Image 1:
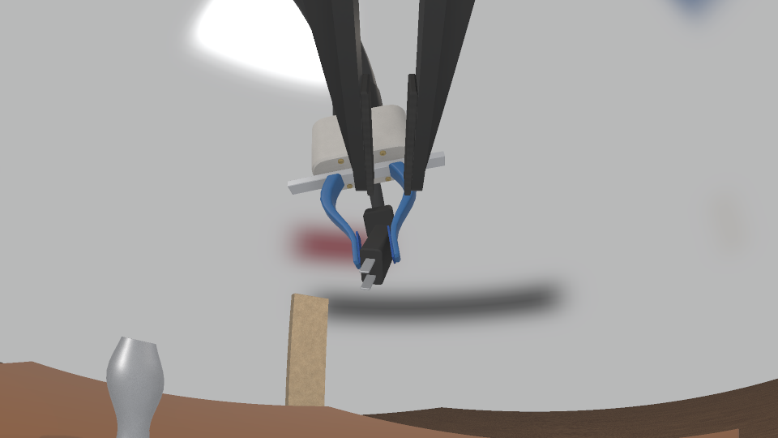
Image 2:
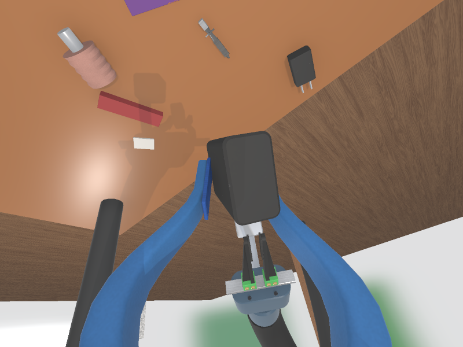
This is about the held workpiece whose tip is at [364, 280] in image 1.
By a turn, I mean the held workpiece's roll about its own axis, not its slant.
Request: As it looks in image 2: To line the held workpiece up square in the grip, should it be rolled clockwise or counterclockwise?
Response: clockwise

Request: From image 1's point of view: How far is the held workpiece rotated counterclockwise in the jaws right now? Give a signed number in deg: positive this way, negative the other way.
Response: -9.2

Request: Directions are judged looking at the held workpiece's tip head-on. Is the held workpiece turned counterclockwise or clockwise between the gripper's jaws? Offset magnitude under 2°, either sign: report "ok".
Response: clockwise

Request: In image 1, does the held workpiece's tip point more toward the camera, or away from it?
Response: toward

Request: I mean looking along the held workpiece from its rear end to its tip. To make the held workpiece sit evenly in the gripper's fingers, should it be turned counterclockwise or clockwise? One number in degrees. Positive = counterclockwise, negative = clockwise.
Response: -9.2
